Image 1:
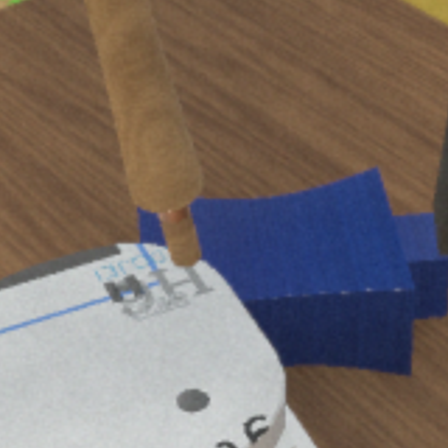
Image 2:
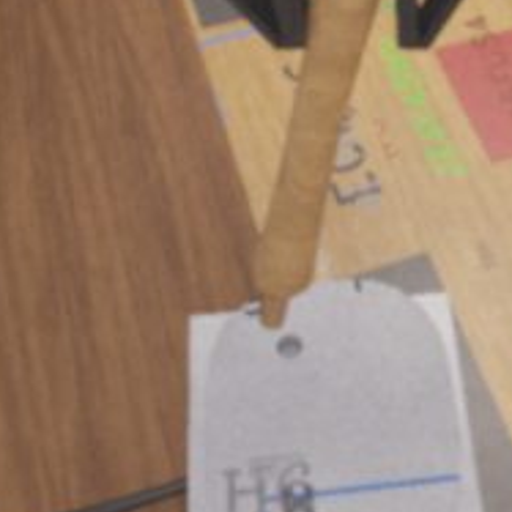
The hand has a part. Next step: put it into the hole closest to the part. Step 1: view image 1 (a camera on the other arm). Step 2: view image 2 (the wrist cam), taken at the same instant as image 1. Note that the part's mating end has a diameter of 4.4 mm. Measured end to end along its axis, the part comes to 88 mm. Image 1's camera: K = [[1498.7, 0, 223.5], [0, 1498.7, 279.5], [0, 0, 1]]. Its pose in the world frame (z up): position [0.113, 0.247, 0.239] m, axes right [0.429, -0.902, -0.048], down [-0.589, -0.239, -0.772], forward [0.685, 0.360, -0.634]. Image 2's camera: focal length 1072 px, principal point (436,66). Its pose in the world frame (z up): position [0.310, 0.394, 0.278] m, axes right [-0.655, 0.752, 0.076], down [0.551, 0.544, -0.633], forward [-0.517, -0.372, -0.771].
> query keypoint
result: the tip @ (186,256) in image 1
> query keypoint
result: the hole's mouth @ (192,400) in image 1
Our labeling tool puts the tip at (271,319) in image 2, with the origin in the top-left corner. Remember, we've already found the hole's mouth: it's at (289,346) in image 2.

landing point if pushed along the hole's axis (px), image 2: (276,373)

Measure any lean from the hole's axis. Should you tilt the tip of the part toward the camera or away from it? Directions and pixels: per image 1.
toward
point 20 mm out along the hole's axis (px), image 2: (286,297)
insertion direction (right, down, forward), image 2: [-0.08, 0.63, 0.77]
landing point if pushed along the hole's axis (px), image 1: (196,373)
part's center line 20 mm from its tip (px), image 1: (158,155)
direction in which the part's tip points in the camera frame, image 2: [-0.23, 0.70, 0.67]

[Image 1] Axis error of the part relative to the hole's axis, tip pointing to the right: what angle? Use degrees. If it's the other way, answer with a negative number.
+7

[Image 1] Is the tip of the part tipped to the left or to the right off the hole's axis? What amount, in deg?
7° right
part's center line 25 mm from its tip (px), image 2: (291,231)

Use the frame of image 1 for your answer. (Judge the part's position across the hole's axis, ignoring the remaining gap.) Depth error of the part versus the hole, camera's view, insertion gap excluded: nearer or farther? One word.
farther

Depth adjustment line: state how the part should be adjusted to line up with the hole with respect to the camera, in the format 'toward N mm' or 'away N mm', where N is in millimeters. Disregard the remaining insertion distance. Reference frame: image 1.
toward 6 mm
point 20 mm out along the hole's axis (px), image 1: (184,296)
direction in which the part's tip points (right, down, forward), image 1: [0.16, 0.66, 0.74]
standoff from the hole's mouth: 2.2 cm
